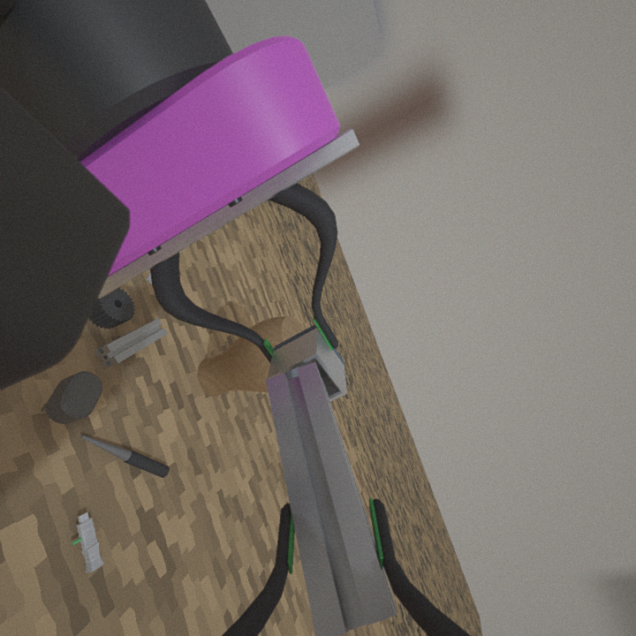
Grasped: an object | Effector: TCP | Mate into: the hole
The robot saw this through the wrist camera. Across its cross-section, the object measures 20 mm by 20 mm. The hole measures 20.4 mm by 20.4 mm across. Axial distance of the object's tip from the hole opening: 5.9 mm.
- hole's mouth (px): (307, 386)
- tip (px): (296, 382)
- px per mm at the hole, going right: 2.3
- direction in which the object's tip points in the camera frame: [-0.26, -0.73, 0.64]
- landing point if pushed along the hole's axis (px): (297, 373)
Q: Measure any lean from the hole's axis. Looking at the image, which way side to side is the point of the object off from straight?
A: Left
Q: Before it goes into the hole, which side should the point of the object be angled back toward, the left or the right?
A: It should be angled back toward the right.
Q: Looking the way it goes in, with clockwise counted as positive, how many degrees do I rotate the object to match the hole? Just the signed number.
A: -17
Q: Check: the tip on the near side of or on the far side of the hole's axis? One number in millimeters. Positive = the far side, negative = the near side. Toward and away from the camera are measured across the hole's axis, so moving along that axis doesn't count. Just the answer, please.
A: -6.4
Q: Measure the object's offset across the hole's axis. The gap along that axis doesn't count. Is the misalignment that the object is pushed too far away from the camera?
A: No
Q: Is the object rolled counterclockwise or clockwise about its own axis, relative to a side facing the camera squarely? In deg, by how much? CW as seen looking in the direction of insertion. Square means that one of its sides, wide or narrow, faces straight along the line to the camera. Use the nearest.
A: counterclockwise, 7 degrees
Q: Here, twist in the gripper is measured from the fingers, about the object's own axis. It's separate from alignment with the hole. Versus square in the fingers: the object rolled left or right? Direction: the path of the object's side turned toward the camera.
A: left
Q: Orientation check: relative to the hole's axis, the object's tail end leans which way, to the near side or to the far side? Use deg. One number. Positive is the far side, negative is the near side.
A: 19
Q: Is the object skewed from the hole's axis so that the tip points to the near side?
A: yes
